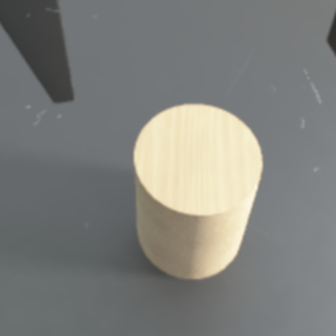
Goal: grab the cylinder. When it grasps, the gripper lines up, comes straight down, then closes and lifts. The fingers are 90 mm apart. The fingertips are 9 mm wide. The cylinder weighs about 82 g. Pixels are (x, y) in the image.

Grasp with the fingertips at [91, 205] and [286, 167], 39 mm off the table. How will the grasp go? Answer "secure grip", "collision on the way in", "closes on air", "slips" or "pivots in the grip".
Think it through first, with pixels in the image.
Way in: clear.
The fingers overlap it by 26 mm from their tips.
Width at the pads: 51 mm
Once gripped, the pads press on it head-on.
Weight: about 82 g
Center of mass: [193, 193], 1 mm horizontally from the middle of where it's gripped
The pads can hold that.
Answer: secure grip
